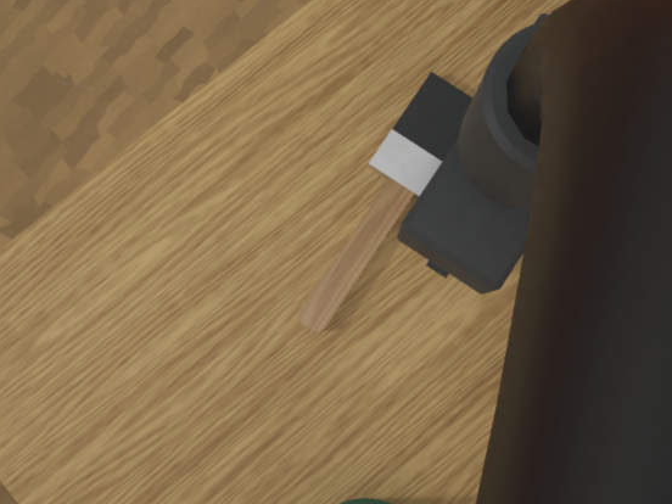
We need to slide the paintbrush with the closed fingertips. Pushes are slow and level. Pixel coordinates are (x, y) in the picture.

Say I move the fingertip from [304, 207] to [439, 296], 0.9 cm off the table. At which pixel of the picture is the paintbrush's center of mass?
[403, 184]

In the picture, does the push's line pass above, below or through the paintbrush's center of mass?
Below it

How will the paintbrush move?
It slides, and turns counterclockwise by about 40° (seen from above).
